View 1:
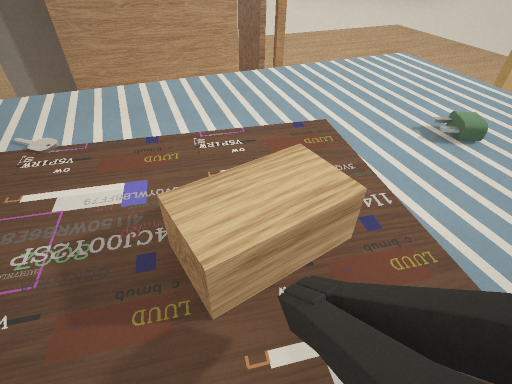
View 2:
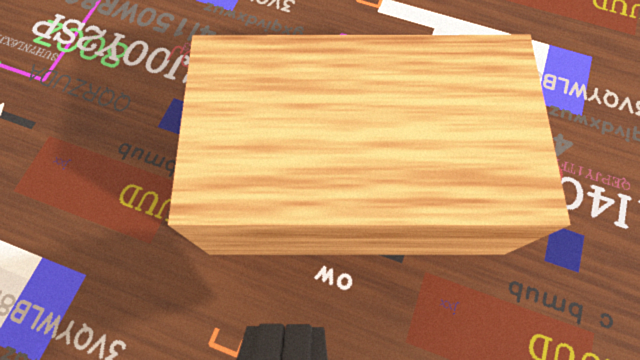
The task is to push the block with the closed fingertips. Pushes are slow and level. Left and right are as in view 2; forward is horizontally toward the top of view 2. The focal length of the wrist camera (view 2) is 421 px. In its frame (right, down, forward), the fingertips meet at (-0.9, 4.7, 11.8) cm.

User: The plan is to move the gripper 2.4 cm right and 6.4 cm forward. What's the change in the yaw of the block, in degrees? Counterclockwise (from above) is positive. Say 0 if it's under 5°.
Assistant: 0
